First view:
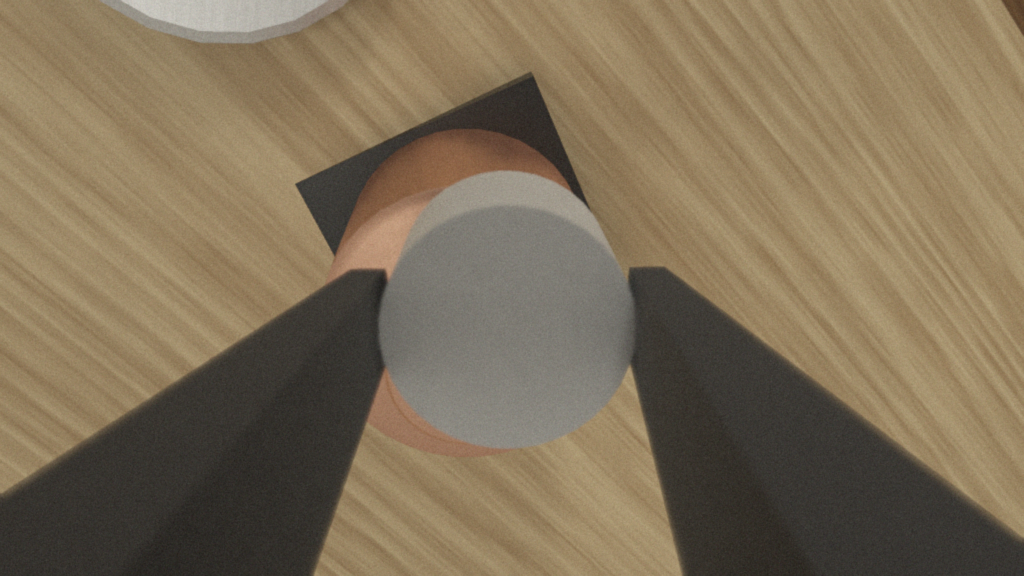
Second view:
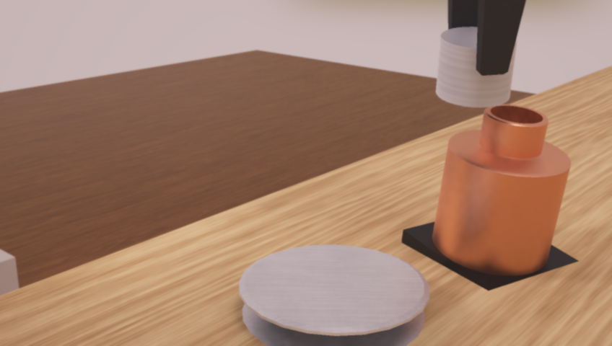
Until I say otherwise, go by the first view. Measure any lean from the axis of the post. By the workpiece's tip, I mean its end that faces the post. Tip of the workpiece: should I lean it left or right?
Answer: Left.
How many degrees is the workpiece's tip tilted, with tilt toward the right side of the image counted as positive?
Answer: 2°
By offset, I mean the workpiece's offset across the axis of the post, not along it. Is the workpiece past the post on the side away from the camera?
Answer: No
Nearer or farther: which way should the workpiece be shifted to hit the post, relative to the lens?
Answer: Farther
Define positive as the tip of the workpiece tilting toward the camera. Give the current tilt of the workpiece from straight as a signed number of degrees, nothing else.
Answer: -5
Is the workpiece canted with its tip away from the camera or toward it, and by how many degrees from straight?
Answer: Tip away from the camera, 5°
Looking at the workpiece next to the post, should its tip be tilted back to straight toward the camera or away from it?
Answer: Its tip should be tilted back toward the camera.
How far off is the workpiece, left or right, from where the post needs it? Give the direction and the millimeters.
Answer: 8 mm right
